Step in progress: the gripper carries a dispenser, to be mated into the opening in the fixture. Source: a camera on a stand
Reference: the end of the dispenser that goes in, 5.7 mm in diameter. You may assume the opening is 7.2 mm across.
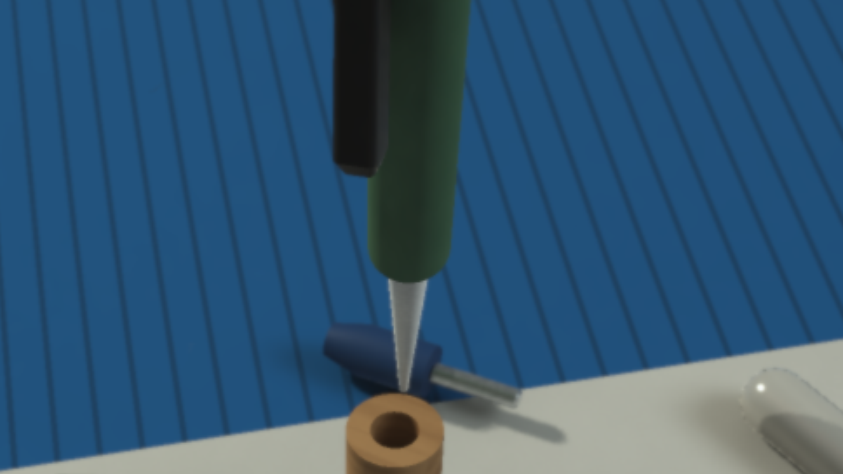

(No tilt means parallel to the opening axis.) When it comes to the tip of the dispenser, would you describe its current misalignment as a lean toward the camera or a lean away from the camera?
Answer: Away

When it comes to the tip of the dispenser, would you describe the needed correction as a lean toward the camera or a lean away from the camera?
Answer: Toward
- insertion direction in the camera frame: [0.07, 0.65, 0.76]
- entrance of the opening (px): (394, 430)

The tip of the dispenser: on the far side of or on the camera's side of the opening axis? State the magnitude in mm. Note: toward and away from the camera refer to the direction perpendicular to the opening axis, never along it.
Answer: far side, 1.0 mm

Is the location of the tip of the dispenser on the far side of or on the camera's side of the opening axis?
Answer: far side
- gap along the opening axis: 7.9 mm
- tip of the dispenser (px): (403, 388)
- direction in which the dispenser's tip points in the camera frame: [0.10, 0.34, 0.93]
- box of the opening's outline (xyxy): [370, 411, 419, 448]
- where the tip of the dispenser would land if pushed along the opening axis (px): (402, 425)
